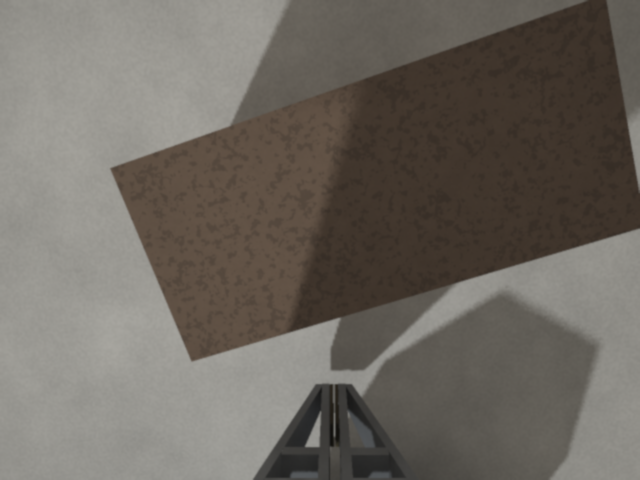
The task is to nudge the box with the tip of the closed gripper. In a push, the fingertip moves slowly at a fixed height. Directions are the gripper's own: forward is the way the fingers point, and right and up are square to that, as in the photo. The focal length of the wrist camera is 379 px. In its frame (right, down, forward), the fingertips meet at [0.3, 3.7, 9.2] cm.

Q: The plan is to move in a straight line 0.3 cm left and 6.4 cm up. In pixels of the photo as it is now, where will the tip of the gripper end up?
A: [316, 119]

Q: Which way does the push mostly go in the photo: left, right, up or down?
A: up

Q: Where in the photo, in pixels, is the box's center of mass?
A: [362, 188]

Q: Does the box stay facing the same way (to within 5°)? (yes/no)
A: no
